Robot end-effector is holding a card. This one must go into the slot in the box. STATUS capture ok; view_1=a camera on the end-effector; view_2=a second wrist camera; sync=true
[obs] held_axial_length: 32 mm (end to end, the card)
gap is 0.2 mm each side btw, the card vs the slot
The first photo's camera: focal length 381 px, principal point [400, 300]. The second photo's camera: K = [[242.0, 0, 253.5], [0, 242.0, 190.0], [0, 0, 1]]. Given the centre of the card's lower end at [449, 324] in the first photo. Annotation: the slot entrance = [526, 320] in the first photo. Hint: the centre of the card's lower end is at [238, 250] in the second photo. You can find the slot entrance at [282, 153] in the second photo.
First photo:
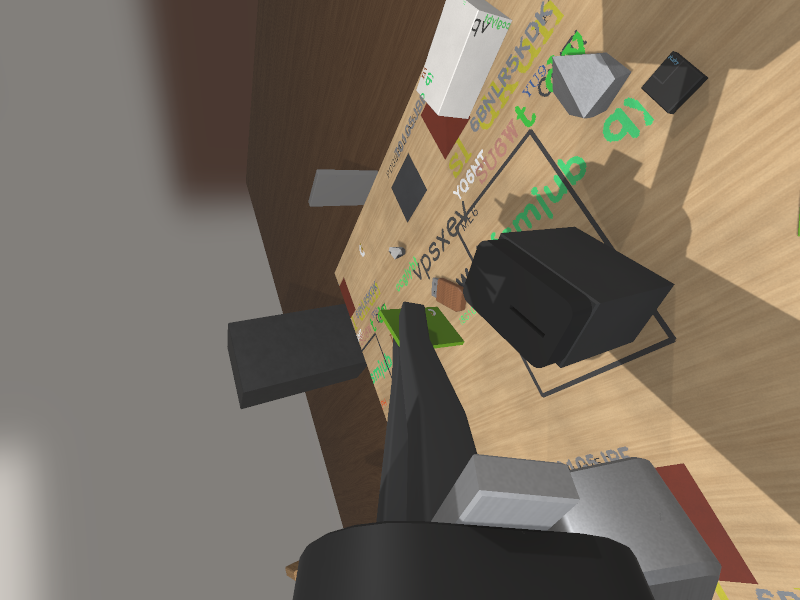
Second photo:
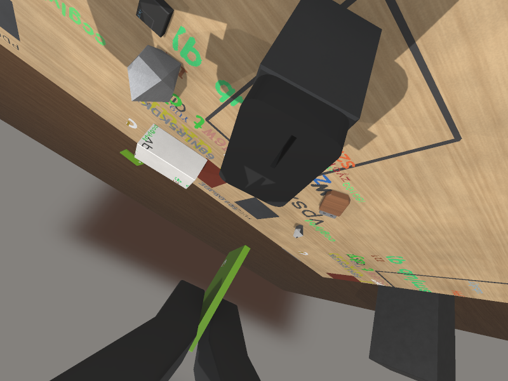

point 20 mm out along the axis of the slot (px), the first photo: [496, 328]
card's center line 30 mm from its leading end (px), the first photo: [394, 329]
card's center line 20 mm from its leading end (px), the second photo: [208, 302]
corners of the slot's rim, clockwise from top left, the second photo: [291, 134], [297, 137], [274, 168], [269, 166]
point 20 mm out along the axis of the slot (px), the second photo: [265, 193]
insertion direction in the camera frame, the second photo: [0.37, -0.81, 0.46]
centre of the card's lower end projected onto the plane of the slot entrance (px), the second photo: [275, 165]
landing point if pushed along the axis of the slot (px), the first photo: [513, 310]

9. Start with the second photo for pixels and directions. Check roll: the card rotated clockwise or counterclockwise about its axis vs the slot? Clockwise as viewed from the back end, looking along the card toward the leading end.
clockwise

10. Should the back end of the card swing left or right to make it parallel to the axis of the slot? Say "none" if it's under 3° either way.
right

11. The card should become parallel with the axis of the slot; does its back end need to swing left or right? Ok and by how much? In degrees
right, 7°

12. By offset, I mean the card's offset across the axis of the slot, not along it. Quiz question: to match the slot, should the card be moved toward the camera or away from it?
Toward it

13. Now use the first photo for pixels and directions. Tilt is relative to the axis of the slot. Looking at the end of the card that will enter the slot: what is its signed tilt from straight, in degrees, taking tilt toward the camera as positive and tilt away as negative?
-4°

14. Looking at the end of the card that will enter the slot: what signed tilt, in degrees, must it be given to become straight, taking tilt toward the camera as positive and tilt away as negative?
4°
